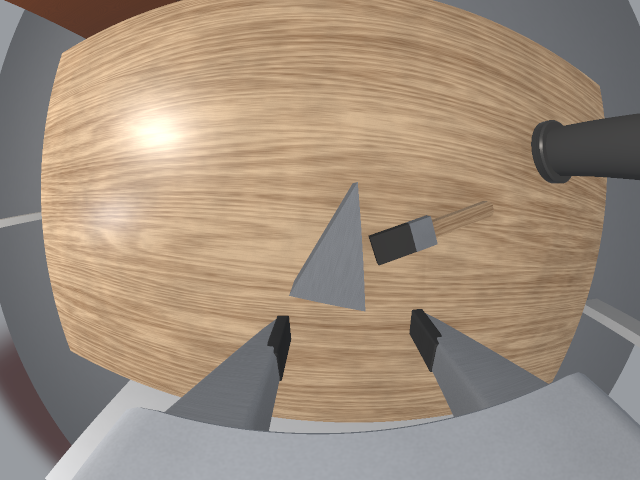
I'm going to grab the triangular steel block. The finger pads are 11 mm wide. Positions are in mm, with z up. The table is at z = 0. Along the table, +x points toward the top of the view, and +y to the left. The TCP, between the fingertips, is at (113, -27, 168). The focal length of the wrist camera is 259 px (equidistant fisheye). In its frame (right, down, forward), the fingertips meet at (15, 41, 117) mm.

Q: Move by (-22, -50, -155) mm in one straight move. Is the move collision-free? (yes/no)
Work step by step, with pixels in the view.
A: Path of the gripper's tip: (351, 326) to (383, 270)
Height above the table: 168 mm to 13 mm
After 133 mm, a finger hits the triangular steel block at (345, 283).
Answer: no

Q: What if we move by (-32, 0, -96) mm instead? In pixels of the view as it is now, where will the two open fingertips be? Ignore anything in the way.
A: (306, 303) and (373, 301)

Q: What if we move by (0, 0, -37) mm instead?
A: (298, 297) and (392, 293)
